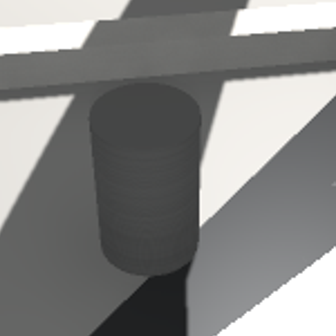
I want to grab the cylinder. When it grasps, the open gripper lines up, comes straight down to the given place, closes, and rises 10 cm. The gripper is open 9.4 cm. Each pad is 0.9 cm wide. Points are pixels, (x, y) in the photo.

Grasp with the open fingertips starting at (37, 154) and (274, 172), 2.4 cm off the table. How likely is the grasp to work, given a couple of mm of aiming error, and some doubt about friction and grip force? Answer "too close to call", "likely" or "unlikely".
too close to call
